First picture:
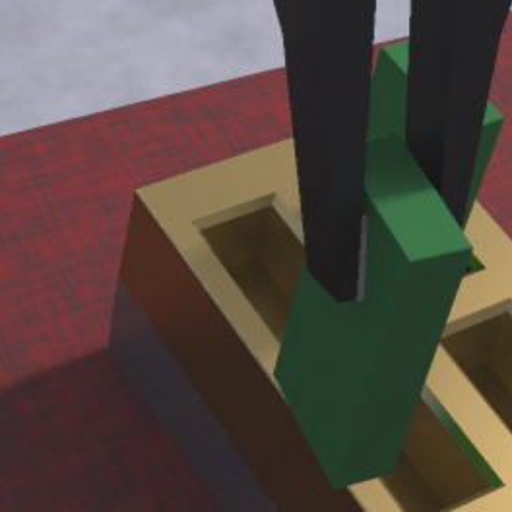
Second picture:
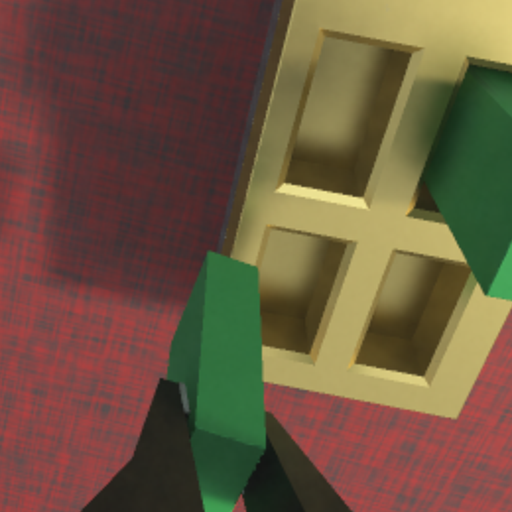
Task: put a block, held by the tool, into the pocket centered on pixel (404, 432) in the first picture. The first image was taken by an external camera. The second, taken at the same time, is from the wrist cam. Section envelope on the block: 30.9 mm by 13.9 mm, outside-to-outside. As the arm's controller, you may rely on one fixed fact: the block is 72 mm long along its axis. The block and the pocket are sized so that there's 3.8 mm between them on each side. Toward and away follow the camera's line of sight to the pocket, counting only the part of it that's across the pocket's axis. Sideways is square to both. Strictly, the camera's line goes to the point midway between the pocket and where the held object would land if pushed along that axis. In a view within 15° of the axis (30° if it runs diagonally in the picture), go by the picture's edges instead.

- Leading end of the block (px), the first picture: (330, 423)
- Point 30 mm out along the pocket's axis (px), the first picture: (434, 348)
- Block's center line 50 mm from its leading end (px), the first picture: (379, 270)
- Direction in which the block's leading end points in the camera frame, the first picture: [-0.13, 0.77, 0.62]
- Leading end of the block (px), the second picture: (213, 305)
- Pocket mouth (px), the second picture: (291, 298)
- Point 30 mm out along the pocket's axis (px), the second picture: (298, 357)
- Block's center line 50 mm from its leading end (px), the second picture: (206, 422)
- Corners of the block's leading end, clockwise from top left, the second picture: (208, 250), (258, 266), (217, 356), (171, 341)
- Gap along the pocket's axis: 1.46 cm
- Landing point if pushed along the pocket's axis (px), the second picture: (214, 279)
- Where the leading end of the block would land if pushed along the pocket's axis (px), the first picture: (317, 463)

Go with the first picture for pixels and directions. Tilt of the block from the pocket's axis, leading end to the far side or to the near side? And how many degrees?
0°

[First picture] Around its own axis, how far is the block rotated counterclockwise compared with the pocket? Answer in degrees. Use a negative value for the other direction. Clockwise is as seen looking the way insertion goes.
-8

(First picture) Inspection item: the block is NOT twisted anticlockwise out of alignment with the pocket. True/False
True

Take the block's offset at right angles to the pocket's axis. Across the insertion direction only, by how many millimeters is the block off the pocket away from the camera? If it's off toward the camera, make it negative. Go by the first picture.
-16.9 mm

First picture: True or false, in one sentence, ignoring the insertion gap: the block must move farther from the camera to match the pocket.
True, it must move farther from the camera.
